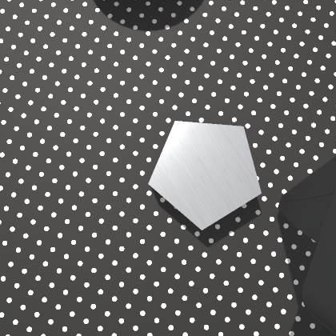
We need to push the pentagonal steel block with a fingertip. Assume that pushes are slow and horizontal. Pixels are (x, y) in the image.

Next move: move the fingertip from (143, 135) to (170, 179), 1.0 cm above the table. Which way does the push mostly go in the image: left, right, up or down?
down

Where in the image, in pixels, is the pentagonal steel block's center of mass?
(203, 172)

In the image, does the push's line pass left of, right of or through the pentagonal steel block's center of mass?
Left of it

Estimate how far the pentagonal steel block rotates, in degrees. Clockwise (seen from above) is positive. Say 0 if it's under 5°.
-16
